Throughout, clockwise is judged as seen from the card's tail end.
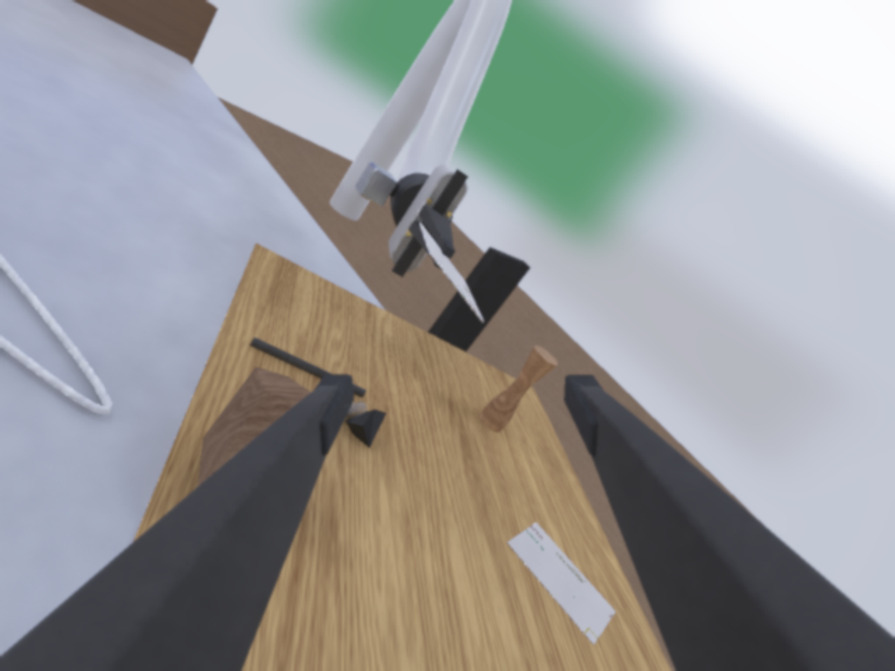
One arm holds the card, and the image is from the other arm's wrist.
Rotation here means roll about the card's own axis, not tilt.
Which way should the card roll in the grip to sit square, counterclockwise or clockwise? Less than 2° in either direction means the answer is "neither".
clockwise
